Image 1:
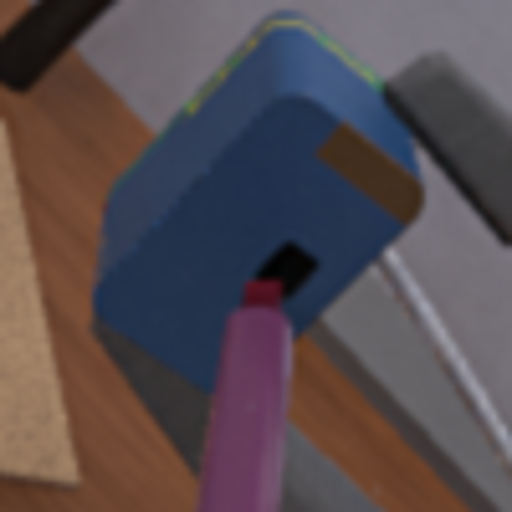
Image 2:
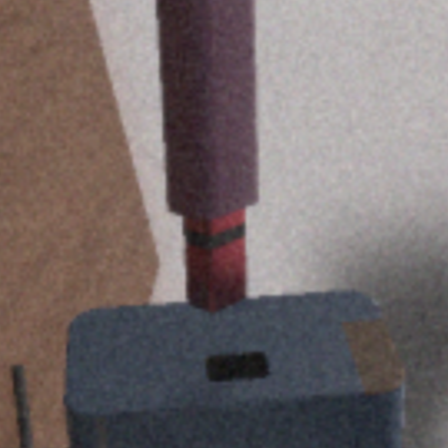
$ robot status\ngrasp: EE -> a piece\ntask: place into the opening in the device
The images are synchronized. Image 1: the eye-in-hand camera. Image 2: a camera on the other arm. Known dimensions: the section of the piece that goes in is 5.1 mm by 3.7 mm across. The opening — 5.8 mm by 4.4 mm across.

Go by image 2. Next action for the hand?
Swing the piece's rear end 6 degrees toward the viewer, pivoting on its tip. Roll it 42 degrees clockwise, as seen from its rear end. Shift the piece 1.7 mm to the right and 1.8 mm toward the viewer. Then push it straight in.
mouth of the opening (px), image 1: (286, 271)
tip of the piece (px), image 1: (263, 303)
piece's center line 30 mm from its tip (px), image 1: (244, 462)
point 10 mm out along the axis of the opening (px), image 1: (290, 321)
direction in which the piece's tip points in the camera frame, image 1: [-0.03, -0.41, 0.91]
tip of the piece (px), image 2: (217, 300)
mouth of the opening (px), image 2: (236, 366)
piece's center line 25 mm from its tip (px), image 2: (207, 44)
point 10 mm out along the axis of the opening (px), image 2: (234, 277)
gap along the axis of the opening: 6.5 mm
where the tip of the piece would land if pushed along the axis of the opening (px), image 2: (219, 357)
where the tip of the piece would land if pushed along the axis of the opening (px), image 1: (262, 271)
